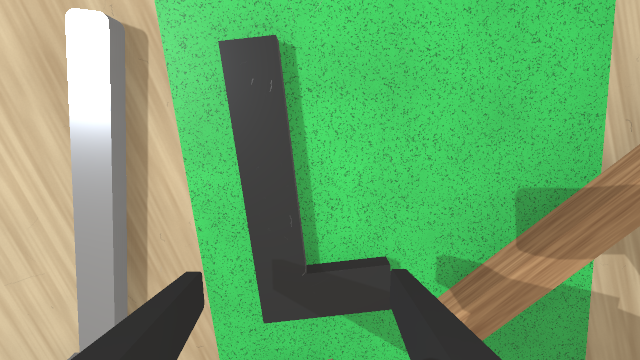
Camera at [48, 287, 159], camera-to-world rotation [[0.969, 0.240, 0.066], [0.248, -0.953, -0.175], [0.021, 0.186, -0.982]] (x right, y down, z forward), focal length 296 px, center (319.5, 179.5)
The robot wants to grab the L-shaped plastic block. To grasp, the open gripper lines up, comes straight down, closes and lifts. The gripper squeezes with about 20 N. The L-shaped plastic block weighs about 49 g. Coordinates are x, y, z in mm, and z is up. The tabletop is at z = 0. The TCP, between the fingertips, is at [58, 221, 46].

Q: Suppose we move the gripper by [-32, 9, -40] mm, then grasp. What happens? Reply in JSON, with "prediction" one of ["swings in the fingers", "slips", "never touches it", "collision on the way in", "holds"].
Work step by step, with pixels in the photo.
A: Open fingertips: [174, 219] and [319, 218]
Their height above the table: 5 mm
Way in: clear.
The fingers overlap it by 5 mm from their tips.
Width at the pads: 27 mm
Once gripped, the pads press on it head-on.
Weight: about 49 g
Center of mass: [290, 214], 9 mm horizontally from the middle of where it's gripped
The pads can hold that.
Answer: {"prediction": "holds"}

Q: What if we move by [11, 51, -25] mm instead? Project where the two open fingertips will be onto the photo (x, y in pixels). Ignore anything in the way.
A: [264, 168] and [429, 167]

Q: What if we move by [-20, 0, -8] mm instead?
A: [164, 269] and [343, 266]

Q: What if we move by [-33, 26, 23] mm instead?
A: [88, 232] and [333, 229]

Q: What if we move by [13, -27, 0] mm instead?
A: [220, 350] and [399, 347]

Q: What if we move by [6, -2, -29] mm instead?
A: [235, 263] and [386, 261]

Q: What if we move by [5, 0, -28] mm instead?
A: [233, 260] and [385, 258]

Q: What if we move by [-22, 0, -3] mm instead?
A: [154, 273] and [339, 270]
